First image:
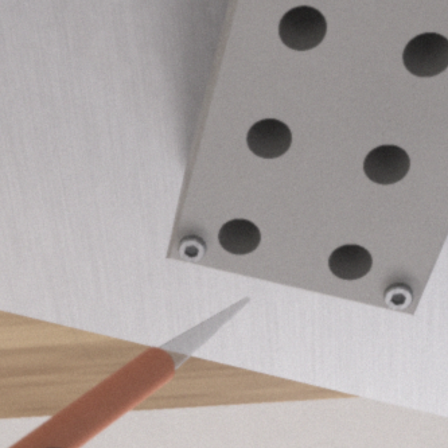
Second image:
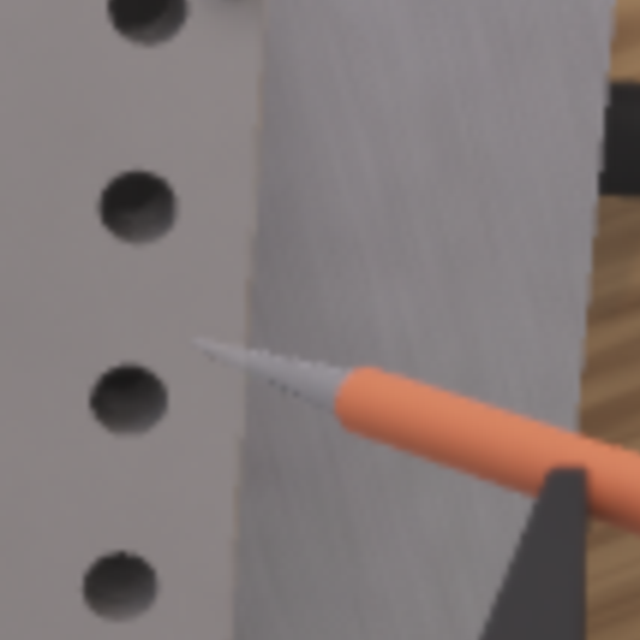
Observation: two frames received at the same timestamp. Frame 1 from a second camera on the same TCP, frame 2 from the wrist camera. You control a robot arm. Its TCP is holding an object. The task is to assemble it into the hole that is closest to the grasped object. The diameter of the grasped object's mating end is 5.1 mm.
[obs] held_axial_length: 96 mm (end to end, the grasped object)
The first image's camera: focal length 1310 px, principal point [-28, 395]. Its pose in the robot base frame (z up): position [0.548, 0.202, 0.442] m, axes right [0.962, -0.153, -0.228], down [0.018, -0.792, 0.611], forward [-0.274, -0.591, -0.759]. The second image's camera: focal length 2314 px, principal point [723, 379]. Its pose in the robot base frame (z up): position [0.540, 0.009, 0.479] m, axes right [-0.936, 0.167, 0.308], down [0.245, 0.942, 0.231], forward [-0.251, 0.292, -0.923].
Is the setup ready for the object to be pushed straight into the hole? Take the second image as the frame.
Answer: No. Swing the object's tail end 28 degrees to the left and 2 degrees toward the top of the picture, pivoting on its tip. Shift the object 3.0 mm toward the top of the picture. Then push it straight in.

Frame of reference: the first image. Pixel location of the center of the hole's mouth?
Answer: [269, 138]

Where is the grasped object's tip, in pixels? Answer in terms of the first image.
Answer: [247, 299]

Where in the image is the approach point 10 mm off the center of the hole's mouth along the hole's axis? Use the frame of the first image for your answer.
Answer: [266, 159]

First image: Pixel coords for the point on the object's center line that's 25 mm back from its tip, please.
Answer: [170, 355]

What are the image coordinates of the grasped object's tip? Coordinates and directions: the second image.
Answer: [194, 343]

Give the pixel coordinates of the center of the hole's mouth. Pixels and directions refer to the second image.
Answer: [138, 207]

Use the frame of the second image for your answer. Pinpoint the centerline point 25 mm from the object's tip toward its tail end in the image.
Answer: [340, 393]

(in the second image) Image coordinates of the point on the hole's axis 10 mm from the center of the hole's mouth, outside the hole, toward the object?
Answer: [144, 220]

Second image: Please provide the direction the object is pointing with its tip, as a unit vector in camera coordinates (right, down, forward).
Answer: [-0.72, -0.21, 0.66]

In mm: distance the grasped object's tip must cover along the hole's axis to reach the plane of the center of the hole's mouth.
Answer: 69.7 mm

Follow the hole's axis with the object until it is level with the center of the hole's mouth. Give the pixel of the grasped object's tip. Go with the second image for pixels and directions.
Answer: [143, 230]

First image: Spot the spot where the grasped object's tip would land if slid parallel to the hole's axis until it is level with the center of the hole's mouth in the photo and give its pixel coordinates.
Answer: [269, 126]
